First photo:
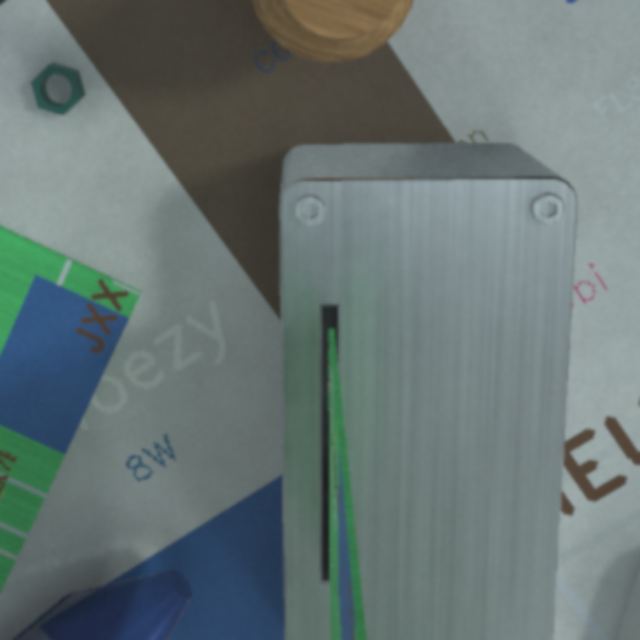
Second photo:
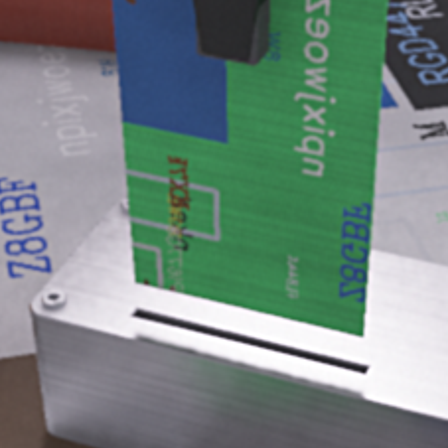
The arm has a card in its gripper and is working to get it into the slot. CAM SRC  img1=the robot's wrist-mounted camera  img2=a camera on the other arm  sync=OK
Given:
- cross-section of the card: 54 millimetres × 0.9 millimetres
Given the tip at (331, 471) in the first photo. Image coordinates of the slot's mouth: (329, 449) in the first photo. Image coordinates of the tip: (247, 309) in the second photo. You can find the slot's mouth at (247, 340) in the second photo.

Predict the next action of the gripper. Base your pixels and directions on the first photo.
It's lined up and straight, so slide it straight in.
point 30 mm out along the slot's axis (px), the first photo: (335, 537)
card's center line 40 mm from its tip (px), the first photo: (341, 611)
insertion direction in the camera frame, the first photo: [0.06, -0.21, 0.98]
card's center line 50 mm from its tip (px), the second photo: (245, 108)
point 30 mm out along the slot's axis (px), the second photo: (246, 229)
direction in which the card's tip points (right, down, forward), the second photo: [-0.02, 0.77, 0.64]
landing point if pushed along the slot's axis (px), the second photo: (247, 340)
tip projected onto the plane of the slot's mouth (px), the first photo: (330, 448)
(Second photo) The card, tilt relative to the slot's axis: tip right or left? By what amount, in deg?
0°
